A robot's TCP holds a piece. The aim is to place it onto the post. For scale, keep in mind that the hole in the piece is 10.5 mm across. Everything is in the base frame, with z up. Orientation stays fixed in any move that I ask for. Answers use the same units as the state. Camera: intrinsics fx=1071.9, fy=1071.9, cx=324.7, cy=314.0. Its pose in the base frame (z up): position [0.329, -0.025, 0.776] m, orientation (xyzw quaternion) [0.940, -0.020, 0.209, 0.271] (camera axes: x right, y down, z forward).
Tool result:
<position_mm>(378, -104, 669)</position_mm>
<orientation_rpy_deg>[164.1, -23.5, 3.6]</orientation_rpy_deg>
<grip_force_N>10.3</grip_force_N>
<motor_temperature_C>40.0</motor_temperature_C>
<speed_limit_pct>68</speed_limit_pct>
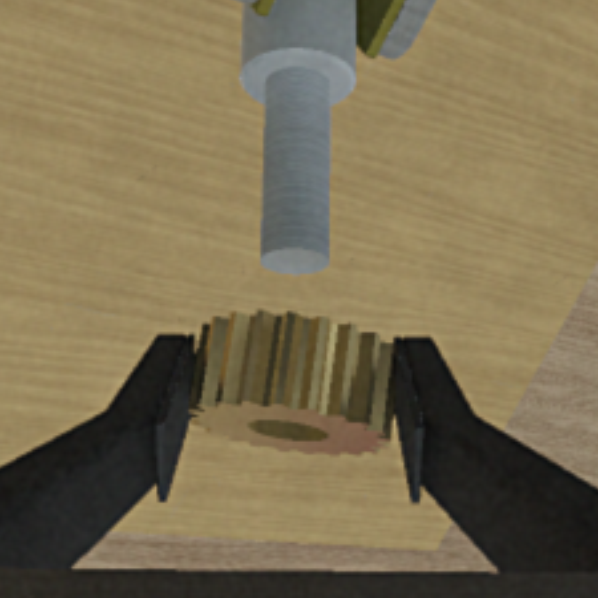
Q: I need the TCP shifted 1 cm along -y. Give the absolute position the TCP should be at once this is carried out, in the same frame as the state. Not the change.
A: (378, -114, 669)

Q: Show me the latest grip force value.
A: 10.3 N

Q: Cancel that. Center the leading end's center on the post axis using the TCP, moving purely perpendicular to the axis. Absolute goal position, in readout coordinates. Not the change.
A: (378, -107, 666)
